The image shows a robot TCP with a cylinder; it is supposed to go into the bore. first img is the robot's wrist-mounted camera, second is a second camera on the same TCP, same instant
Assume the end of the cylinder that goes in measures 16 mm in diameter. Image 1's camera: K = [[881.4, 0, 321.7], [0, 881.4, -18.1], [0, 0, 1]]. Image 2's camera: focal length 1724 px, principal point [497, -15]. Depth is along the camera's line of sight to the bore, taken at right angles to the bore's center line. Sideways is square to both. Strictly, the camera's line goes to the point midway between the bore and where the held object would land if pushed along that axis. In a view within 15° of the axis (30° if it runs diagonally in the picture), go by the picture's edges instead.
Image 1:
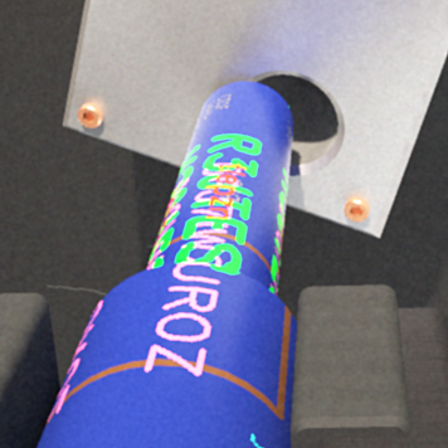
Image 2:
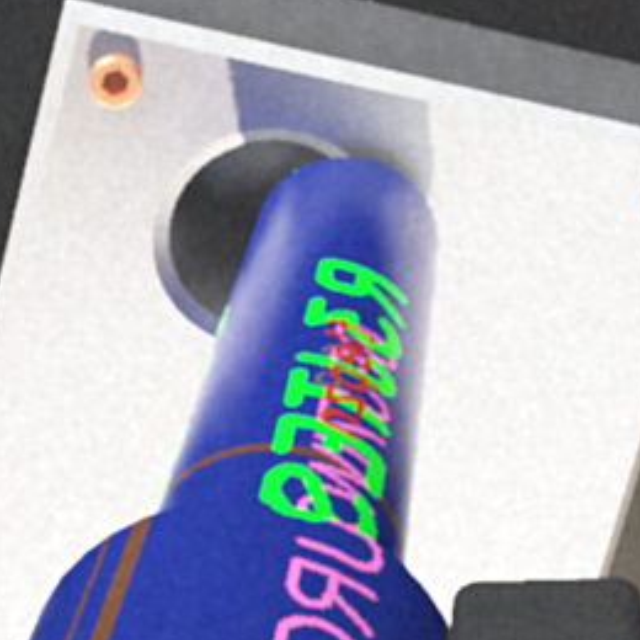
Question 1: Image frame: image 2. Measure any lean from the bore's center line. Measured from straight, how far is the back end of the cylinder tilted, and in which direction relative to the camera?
2°, away from the camera

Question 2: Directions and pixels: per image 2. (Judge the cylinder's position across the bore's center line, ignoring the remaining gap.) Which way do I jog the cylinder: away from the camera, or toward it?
toward

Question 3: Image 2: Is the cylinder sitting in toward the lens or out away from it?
out

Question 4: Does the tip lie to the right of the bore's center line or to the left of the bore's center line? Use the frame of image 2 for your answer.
Right

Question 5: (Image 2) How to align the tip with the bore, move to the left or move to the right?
Left

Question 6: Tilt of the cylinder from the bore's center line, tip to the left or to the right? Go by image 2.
Right

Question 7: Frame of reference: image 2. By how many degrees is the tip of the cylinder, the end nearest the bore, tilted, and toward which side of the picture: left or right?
11° to the right
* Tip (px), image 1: [246, 125]
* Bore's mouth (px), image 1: [286, 124]
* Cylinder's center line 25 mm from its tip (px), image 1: [229, 200]
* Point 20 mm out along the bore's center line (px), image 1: [256, 188]
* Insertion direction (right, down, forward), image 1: [0.19, -0.33, 0.92]
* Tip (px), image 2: [347, 243]
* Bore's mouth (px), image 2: [270, 240]
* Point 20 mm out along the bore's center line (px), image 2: [280, 333]
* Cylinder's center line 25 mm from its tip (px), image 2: [314, 388]
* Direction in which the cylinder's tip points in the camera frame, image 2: [0.01, -0.28, 0.96]
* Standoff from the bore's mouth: 1.7 mm
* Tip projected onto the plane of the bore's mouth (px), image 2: [346, 236]
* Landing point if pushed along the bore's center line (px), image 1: [249, 120]

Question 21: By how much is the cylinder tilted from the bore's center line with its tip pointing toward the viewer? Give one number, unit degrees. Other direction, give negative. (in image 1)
-8
